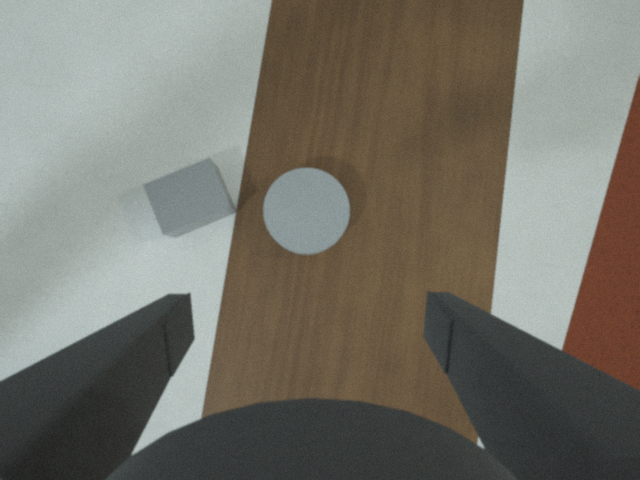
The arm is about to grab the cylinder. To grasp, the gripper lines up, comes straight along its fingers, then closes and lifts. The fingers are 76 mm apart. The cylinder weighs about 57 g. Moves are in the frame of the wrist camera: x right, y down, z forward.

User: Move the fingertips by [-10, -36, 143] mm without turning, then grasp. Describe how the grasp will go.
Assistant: It's held firmly, and lifts cleanly.

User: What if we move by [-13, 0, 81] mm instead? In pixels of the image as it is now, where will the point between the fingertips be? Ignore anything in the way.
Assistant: [289, 284]

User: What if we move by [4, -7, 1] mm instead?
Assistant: [322, 293]

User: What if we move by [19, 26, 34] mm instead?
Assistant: [356, 361]

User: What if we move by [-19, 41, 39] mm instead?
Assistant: [269, 390]
